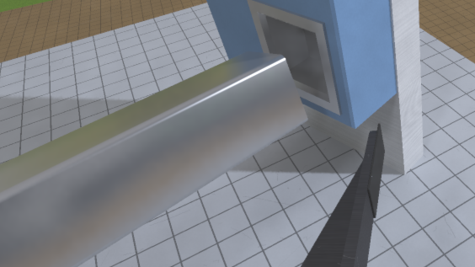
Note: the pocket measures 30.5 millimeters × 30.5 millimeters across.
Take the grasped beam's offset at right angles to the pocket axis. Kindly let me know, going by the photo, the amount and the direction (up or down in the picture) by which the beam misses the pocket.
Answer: Down, 6 mm
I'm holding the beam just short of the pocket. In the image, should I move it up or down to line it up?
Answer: up
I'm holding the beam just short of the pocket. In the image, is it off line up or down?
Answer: down
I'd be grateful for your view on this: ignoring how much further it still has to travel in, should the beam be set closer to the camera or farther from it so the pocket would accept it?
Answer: closer
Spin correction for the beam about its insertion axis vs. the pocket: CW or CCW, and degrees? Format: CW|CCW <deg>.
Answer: CW 15.7
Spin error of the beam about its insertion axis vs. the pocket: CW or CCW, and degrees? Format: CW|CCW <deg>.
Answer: CCW 15.7
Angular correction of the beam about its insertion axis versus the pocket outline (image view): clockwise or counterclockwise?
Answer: clockwise
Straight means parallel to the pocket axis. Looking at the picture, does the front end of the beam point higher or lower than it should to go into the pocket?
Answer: lower
